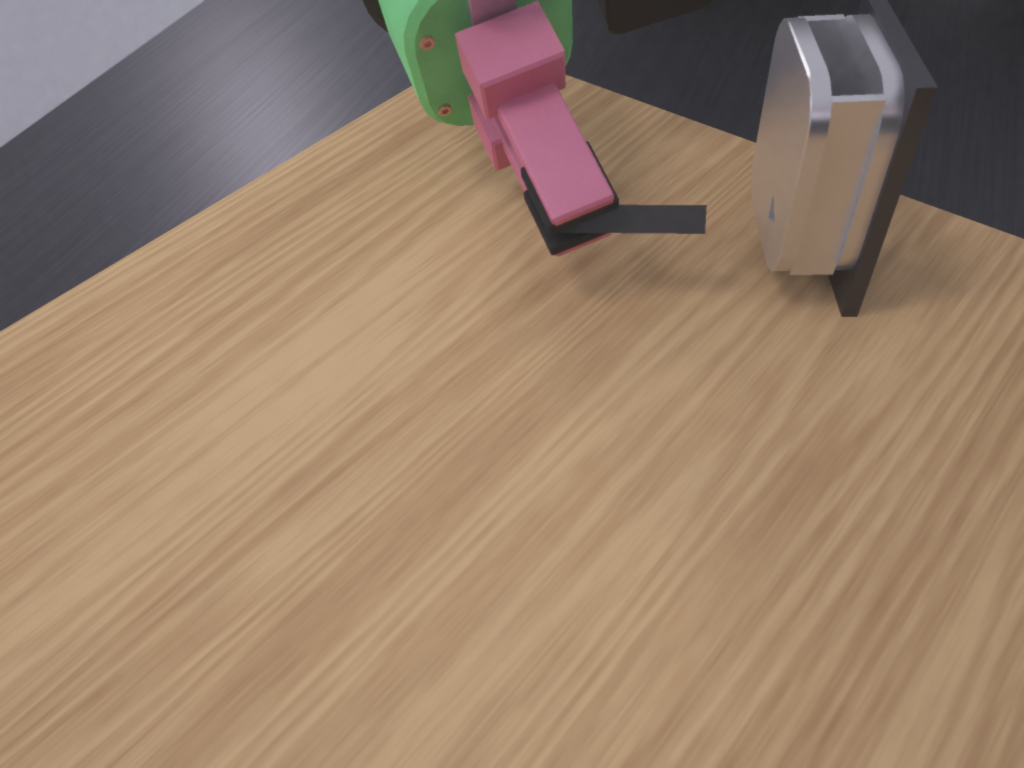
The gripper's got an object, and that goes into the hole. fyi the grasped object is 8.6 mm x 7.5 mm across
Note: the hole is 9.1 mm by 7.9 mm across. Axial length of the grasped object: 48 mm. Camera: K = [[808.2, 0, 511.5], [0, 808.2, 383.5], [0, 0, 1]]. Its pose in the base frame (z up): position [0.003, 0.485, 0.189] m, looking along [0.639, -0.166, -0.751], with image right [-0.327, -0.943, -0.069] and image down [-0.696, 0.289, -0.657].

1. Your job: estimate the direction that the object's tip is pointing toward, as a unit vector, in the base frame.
[-0.39, -0.92, -0.03]

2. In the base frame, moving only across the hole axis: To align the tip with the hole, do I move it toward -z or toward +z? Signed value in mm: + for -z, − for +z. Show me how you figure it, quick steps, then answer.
Move toward the bottom of the picture ≈ -1.8 mm, along [-0.57, 0.23, -0.79]
Move further from the camera ≈ 5.8 mm, along [0.74, -0.29, -0.61]
z: -1.8 × -0.79 + 5.8 × -0.61 = -2.1 mm
So: 2.1

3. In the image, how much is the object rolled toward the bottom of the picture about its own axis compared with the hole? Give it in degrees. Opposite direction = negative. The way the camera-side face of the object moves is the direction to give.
23

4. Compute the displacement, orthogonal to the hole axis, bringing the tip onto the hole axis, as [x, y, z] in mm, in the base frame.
[5.3, -2.1, -2.1]

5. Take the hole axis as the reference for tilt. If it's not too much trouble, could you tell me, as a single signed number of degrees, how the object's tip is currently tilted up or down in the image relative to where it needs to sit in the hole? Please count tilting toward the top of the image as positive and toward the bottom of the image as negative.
-2°

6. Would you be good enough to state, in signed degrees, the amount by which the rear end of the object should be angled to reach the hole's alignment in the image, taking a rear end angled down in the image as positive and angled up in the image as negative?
+2°

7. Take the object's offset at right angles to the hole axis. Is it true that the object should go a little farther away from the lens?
Yes

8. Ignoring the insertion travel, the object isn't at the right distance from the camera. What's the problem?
It's too close to the camera.

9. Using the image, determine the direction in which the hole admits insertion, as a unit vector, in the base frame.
[-0.37, -0.93, 0.00]
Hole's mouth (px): (771, 211)
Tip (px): (704, 219)
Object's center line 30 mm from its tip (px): (607, 218)
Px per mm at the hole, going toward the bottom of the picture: 3.3
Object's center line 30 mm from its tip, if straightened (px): (607, 222)
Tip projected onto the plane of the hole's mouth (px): (776, 217)
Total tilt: 2 degrees
